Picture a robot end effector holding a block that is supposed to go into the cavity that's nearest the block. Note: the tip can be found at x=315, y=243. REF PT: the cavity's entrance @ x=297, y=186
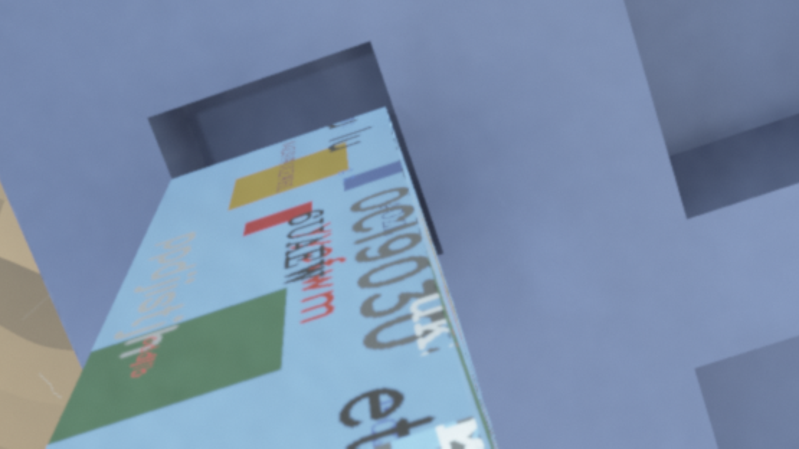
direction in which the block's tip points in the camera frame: [0.00, -0.22, 0.98]
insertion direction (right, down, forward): [0.00, -0.21, 0.98]
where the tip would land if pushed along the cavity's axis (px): x=315, y=207

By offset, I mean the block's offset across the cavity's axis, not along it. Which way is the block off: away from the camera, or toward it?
away

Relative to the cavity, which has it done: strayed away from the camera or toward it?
away
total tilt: 0°
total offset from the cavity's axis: 0.42 cm
